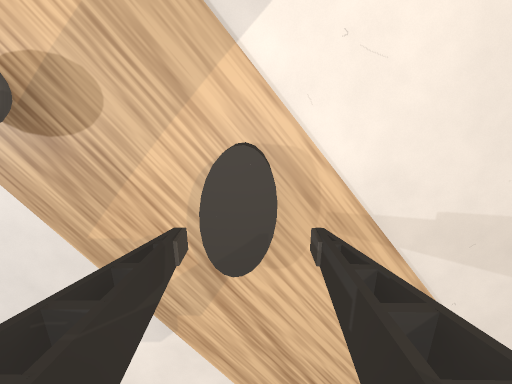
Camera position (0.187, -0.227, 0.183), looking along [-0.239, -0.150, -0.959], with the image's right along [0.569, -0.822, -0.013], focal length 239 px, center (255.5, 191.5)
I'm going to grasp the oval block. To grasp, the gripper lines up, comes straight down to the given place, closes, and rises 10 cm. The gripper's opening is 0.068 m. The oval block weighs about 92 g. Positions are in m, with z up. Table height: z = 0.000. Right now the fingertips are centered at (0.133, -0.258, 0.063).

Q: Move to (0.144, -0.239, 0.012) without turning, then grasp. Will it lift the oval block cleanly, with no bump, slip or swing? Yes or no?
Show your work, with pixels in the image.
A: Open fingertips: (191, 181) and (284, 181)
Their height above the table: 0.012 m
Way in: clear.
The fingers overlap it by 0.011 m from their tips.
Width at the pads: 0.051 m
Once gripped, the pads press on it about 15° from head-on.
Weight: about 92 g
Center of mass: (239, 211), 0.023 m horizontally from the middle of where it's gripped
The pads can hold that.
Answer: Yes
